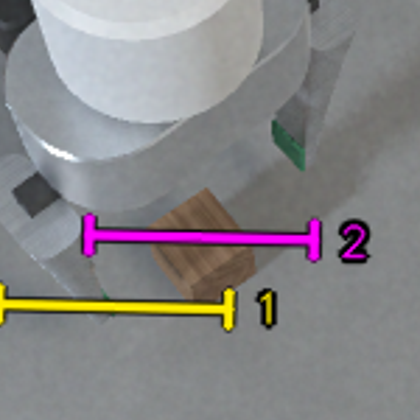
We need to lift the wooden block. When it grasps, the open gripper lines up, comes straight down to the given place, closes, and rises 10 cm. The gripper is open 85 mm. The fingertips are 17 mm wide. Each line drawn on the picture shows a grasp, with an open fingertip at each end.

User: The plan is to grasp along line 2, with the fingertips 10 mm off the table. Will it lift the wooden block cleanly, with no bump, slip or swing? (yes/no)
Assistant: yes
